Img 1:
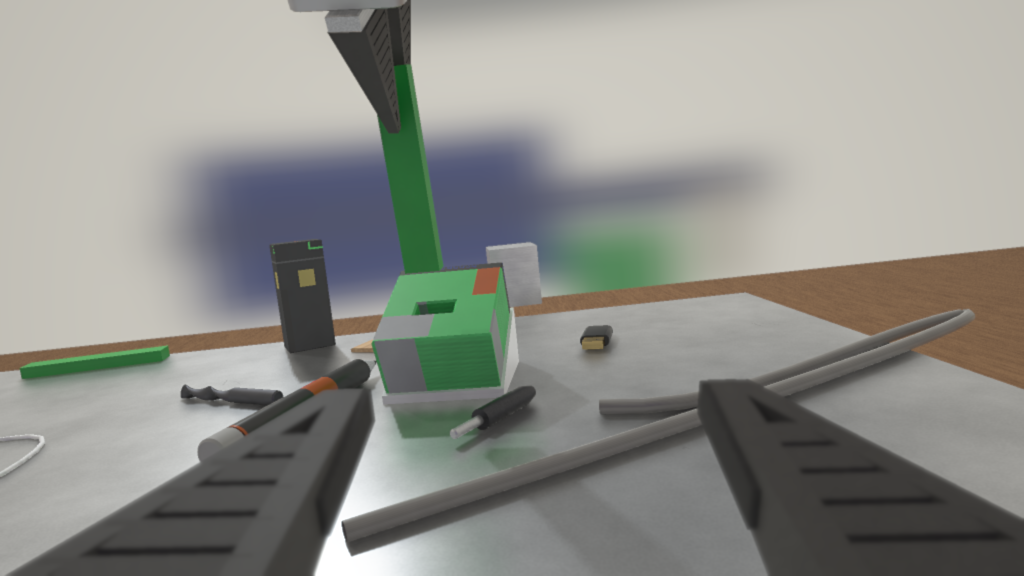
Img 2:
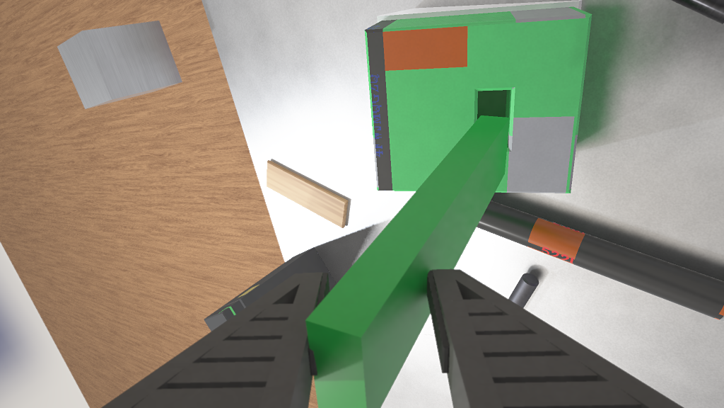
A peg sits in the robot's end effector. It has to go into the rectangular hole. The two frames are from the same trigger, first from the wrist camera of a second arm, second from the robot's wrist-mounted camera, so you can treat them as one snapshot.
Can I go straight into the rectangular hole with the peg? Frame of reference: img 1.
Not yet. Swing the peg's tail end 3.3° to the left and 13.5° nearer to the camera, pivoting on its leading end. Shift the peg 1.0 mm nearer to the camera. Then push it straight in.

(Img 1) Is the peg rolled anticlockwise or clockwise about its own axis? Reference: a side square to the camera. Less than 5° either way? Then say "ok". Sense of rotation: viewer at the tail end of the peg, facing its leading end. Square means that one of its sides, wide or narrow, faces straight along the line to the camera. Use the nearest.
clockwise

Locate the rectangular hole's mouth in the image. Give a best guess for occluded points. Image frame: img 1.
[434, 307]

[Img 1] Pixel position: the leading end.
[424, 270]

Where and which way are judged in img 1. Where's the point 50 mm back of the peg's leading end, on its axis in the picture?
[406, 164]

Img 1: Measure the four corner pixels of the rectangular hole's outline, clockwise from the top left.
[417, 303], [455, 300], [452, 311], [413, 314]

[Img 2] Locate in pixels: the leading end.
[493, 145]

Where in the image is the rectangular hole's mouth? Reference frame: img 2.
[493, 120]

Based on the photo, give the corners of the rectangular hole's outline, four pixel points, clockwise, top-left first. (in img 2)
[477, 91], [511, 90], [508, 148], [476, 149]

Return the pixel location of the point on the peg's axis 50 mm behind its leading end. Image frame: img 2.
[438, 227]

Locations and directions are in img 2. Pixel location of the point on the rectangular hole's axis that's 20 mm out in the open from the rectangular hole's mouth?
[495, 140]

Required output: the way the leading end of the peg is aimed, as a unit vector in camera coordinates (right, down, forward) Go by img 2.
[0.44, -0.43, 0.79]

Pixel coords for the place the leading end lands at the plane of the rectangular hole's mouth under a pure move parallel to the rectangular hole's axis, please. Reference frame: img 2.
[491, 123]

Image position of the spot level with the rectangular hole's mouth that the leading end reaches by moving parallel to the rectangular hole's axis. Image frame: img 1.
[432, 306]

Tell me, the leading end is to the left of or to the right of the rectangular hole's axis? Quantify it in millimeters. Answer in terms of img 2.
left, 0.8 mm
